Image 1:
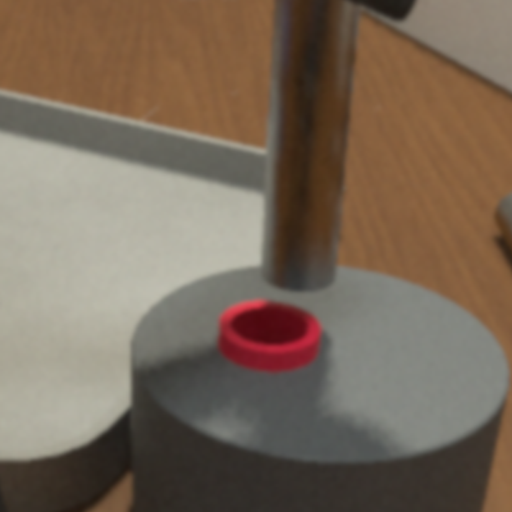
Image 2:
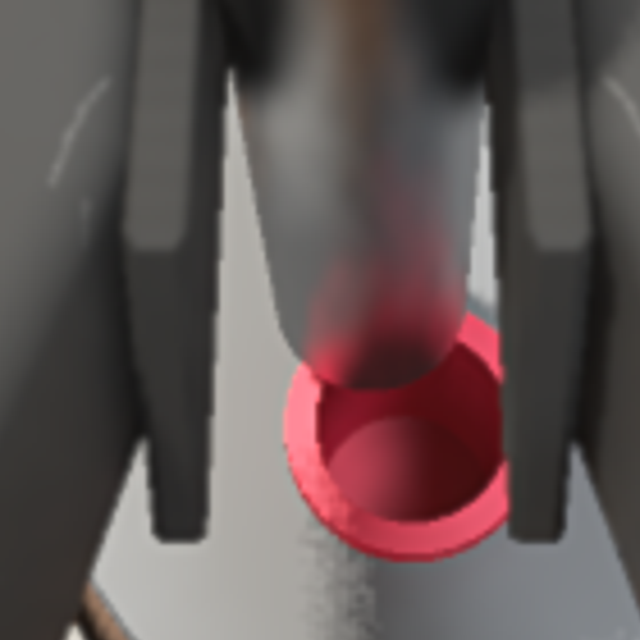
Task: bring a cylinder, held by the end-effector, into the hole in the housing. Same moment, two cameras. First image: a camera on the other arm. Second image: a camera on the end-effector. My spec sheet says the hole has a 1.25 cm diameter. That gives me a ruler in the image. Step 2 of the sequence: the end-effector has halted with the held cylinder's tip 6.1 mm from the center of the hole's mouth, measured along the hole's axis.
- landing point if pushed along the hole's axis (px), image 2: (370, 317)
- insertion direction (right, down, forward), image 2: [0.02, 0.39, 0.92]
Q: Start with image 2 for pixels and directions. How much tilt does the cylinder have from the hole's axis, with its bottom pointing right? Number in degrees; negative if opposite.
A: +1
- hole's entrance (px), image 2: (412, 424)
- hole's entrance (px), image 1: (269, 325)
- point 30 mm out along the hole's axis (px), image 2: (422, 314)
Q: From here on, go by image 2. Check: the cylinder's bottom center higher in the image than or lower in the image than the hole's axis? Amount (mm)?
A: higher, 6.9 mm
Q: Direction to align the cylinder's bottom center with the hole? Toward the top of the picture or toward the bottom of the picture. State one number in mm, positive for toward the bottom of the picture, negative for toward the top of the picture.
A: +6.9
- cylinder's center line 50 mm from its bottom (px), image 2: (357, 30)
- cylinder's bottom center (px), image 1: (298, 274)
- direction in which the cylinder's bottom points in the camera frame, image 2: [0.03, 0.39, 0.92]
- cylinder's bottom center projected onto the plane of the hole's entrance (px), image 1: (295, 308)
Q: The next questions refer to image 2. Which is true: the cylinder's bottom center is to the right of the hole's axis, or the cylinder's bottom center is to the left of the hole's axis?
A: left
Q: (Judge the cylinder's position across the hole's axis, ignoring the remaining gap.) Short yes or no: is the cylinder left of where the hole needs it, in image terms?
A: Yes
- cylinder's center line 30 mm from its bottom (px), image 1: (311, 87)
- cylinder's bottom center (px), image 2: (370, 295)
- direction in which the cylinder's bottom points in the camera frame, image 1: [-0.07, 0.82, 0.56]
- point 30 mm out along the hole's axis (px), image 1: (282, 142)
